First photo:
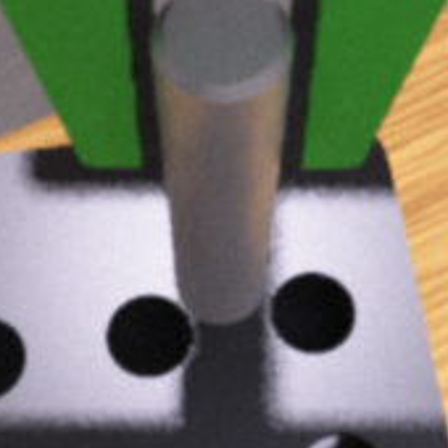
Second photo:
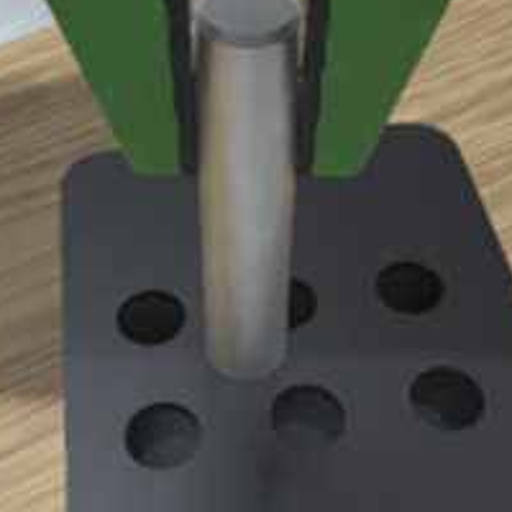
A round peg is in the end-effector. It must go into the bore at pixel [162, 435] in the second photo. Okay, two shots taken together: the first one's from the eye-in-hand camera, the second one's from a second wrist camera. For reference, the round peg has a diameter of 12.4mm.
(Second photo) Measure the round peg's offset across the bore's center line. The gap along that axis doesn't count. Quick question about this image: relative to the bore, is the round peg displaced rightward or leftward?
It's displaced rightward.
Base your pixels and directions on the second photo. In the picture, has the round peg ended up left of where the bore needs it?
No
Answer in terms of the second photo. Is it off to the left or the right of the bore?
right
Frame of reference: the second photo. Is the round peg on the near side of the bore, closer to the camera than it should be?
No
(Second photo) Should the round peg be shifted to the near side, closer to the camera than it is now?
Yes
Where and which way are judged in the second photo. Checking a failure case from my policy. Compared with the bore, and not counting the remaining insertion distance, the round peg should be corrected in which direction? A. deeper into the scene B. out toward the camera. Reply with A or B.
B
